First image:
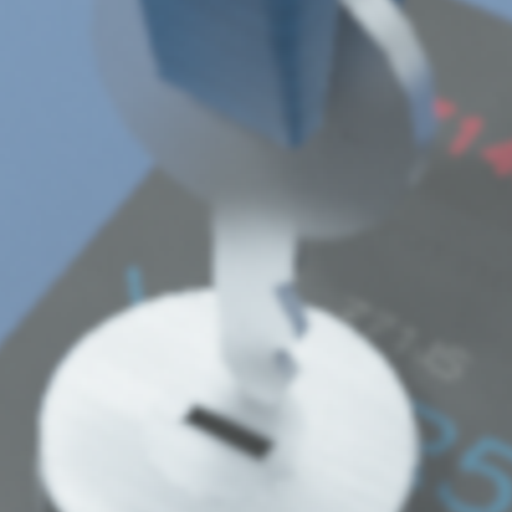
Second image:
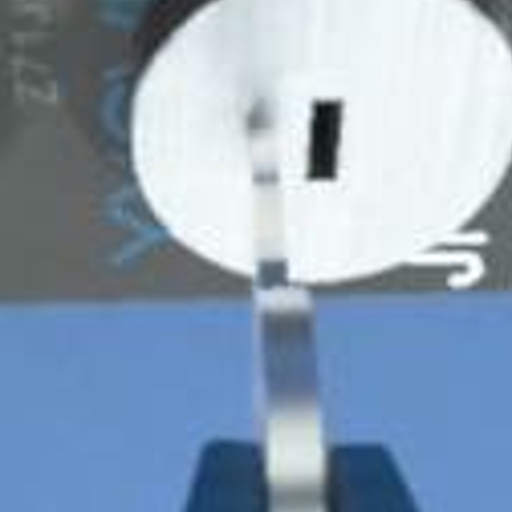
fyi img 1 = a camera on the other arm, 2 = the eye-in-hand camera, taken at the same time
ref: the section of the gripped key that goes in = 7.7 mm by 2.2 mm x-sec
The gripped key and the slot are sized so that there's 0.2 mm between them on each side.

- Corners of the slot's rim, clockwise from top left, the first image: x=193, y=401, x=277, y=443, x=261, y=464, x=177, y=421
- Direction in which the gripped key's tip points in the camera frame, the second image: [0.00, -0.84, 0.55]
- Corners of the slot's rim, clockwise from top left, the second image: x=311, y=99, x=344, y=98, x=336, y=180, x=305, y=180
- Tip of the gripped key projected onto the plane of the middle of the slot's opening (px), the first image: x=265, y=396
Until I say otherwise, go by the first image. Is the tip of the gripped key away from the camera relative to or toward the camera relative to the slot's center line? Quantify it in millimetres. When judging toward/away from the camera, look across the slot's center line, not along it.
Away, 4.1 mm
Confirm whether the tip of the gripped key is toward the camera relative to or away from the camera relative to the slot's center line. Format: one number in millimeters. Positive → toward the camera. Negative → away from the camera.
-4.1
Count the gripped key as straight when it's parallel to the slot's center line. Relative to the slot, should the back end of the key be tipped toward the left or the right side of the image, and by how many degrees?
Toward the right side, 4 degrees
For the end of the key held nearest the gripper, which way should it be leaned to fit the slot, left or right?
right
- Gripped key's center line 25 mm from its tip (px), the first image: x=262, y=169
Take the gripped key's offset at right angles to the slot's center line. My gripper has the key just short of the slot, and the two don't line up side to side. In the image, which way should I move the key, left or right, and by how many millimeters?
Left, 2.9 mm
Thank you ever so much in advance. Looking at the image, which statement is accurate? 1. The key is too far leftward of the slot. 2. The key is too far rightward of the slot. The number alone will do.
2
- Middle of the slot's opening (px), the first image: x=227, y=432
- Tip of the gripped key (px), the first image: x=266, y=391
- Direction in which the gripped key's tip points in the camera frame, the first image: [0.09, 0.63, 0.78]
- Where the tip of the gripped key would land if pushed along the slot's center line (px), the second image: x=261, y=135
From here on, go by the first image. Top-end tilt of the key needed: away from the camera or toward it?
The top end needs tilting 3° toward the camera.
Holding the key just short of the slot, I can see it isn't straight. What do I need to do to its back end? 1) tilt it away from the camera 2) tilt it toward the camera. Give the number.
2
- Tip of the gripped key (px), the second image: x=262, y=140
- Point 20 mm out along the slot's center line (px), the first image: x=239, y=270
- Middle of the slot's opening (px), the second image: x=324, y=140
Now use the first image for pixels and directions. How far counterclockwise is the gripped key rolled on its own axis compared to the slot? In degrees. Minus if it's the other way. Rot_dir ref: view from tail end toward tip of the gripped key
2
